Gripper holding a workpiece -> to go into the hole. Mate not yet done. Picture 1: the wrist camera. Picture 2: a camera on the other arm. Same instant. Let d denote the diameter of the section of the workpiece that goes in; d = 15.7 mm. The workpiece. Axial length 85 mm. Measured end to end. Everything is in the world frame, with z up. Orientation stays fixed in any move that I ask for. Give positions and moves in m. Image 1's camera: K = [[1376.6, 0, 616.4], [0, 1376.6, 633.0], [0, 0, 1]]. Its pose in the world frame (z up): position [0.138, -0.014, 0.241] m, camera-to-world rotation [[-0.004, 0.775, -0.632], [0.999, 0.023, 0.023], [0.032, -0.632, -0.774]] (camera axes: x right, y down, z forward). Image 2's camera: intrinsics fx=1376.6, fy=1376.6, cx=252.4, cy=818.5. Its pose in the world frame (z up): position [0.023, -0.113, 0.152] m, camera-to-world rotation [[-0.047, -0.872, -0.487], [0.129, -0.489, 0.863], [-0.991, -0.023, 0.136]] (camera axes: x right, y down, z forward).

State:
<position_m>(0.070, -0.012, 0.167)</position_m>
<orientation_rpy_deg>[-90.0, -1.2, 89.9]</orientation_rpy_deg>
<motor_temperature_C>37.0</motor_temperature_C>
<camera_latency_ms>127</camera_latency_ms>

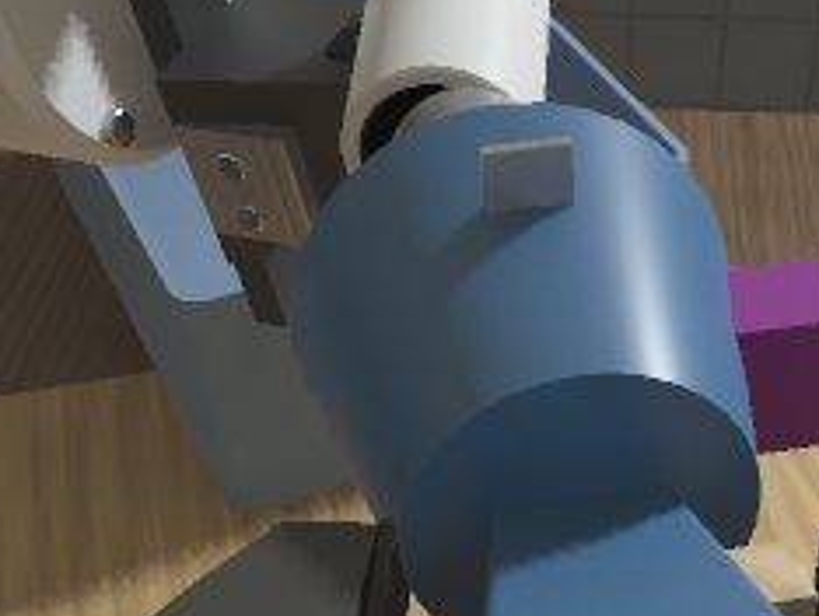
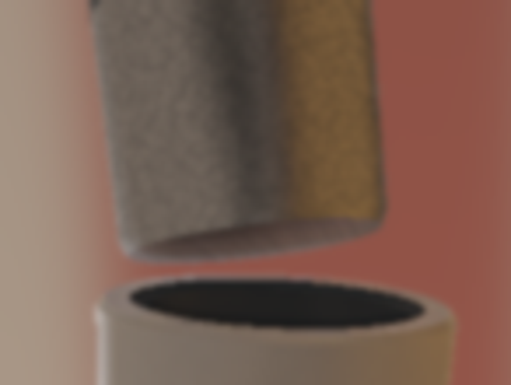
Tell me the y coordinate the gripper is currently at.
-0.012
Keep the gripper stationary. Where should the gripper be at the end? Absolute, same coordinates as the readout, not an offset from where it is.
(0.070, -0.012, 0.167)
